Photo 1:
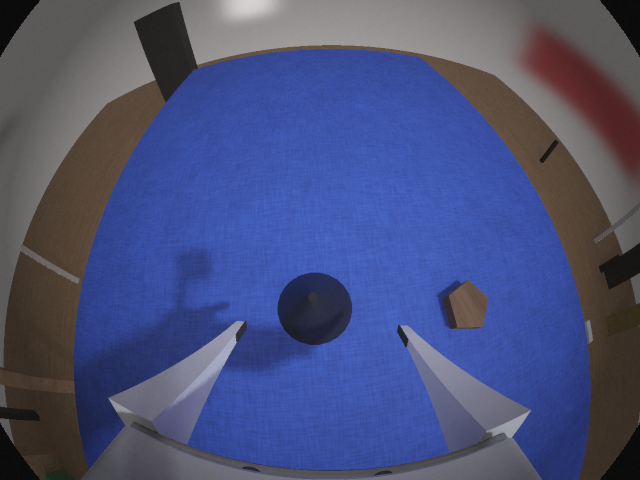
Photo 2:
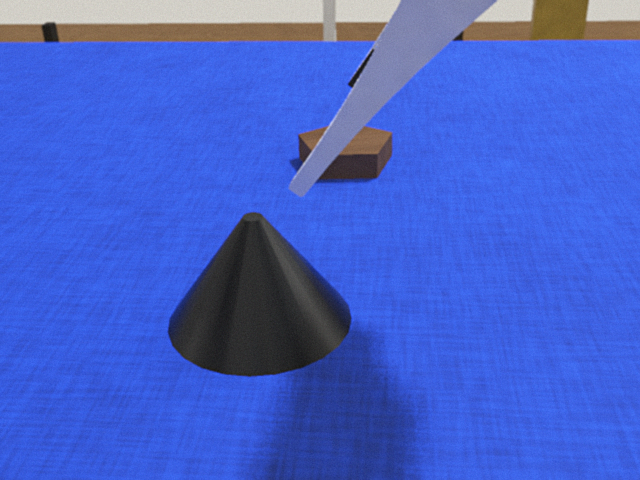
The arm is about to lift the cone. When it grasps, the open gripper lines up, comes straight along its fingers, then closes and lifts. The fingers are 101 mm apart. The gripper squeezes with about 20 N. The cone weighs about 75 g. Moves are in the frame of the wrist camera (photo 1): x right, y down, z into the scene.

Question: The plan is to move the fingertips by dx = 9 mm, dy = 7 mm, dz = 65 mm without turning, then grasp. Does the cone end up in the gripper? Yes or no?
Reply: No

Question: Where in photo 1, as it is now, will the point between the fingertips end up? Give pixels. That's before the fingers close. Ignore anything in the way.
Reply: (331, 310)

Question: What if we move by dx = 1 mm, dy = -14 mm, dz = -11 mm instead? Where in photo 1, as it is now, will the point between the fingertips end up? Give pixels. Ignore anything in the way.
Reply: (323, 315)

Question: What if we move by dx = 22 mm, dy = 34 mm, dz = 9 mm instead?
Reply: (351, 366)
